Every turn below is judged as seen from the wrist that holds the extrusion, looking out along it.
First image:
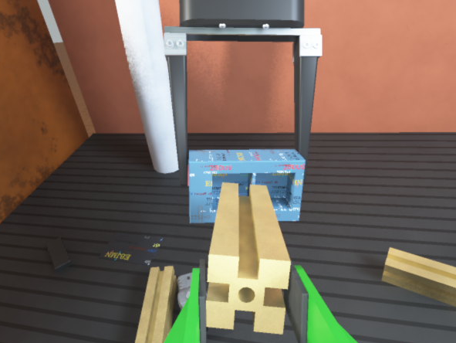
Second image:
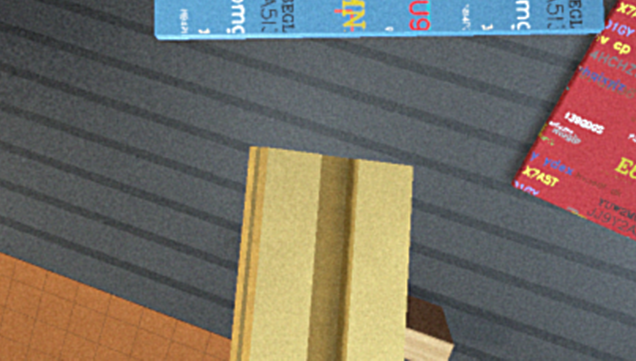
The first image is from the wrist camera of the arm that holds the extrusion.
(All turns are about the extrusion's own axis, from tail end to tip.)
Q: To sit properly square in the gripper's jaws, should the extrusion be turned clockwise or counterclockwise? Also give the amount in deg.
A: Counterclockwise, 5 degrees
